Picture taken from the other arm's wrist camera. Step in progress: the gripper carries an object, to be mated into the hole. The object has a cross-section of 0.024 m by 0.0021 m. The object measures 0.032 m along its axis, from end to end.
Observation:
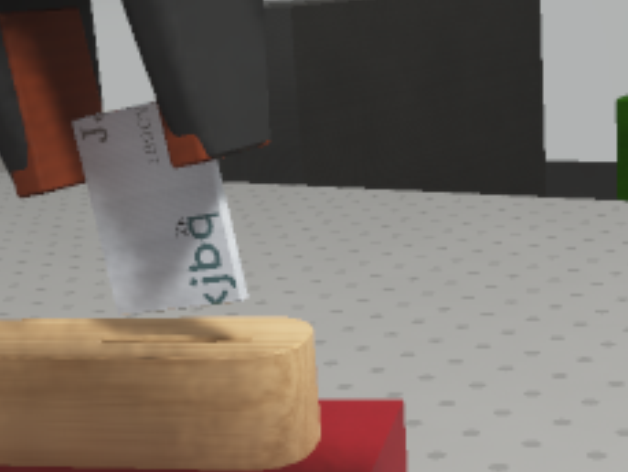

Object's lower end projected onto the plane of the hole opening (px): (184, 339)
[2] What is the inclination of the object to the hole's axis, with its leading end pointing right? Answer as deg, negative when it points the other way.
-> 8
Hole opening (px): (174, 339)
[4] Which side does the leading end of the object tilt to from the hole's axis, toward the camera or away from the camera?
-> Toward
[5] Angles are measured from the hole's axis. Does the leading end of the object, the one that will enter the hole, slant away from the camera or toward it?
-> toward
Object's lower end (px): (181, 307)
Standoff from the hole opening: 0.51 cm
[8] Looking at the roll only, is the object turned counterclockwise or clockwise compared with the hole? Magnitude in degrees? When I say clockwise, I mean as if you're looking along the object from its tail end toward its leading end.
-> 16 deg clockwise
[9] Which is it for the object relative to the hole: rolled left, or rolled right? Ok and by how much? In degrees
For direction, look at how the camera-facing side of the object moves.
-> 16 deg left
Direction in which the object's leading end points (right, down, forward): [0.21, 0.97, 0.13]
